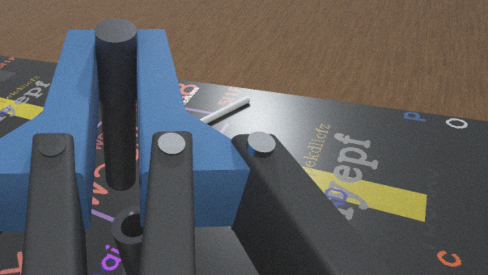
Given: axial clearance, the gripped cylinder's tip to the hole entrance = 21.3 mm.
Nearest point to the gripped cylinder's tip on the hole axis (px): (120, 178)

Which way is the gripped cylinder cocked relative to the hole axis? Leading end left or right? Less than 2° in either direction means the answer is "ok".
Left

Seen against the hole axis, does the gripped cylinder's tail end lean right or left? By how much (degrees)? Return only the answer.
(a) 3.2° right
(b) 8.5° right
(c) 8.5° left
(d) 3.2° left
b

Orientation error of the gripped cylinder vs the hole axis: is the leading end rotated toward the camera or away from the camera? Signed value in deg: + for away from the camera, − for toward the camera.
14.9
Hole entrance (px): (134, 223)
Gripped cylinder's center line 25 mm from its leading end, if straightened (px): (101, 114)

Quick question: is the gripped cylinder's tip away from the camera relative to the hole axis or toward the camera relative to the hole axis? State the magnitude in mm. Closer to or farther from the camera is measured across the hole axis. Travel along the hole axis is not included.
0 mm
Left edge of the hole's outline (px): (120, 228)
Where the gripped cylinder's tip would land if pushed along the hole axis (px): (134, 223)
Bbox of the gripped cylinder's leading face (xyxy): [106, 165, 135, 191]
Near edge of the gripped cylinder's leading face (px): (124, 190)
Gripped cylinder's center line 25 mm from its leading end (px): (119, 125)
